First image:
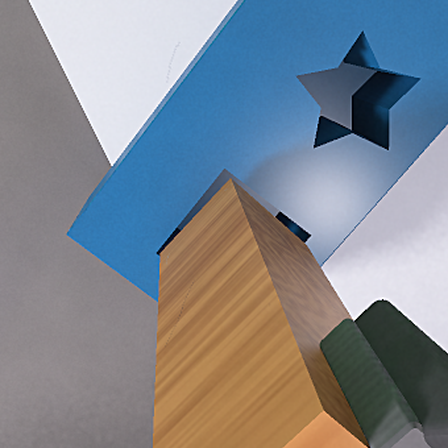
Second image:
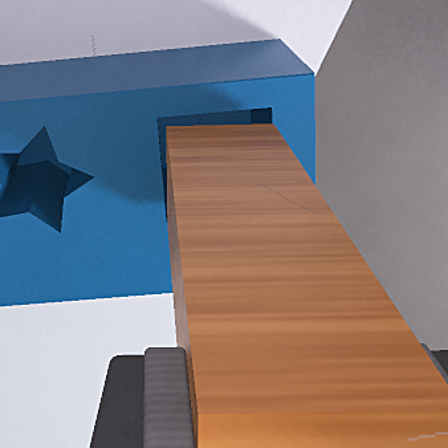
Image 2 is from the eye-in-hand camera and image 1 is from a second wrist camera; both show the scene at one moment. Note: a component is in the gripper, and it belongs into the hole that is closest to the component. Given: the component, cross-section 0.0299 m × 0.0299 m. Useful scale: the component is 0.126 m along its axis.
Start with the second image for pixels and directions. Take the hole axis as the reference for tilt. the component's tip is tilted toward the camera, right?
no
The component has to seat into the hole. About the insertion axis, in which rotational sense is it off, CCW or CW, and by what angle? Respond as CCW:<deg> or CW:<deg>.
CW:4
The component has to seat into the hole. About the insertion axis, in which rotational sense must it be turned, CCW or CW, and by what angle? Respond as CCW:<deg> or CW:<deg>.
CCW:4
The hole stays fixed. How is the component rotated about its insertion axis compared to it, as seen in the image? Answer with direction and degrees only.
clockwise 4 degrees
